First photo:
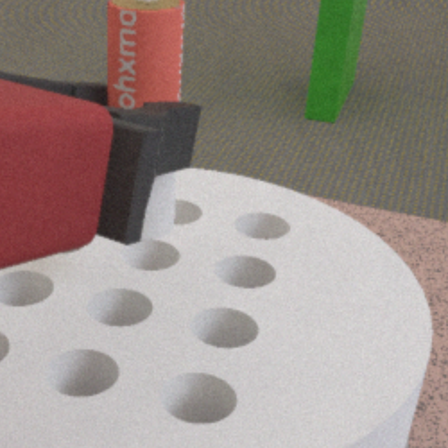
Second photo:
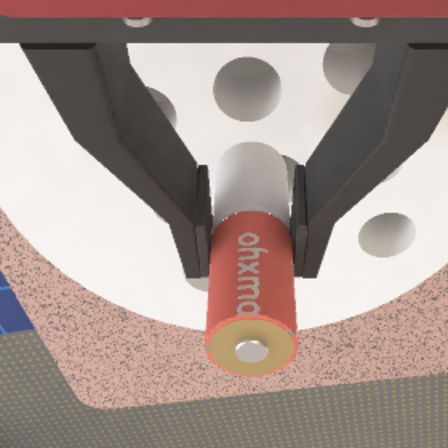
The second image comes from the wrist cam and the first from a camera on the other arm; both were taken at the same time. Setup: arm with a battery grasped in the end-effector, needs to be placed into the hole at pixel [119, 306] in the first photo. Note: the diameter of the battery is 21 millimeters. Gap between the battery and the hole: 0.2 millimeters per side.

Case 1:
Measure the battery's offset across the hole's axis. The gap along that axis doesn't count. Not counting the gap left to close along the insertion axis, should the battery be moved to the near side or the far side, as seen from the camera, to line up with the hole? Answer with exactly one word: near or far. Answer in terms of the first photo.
near

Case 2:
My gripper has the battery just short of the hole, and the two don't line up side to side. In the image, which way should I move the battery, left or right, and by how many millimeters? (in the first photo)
Left, 6.5 mm

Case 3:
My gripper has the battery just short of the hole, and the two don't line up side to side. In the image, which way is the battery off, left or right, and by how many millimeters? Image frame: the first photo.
Right, 6.5 mm

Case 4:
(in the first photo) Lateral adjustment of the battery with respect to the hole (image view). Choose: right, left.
Left
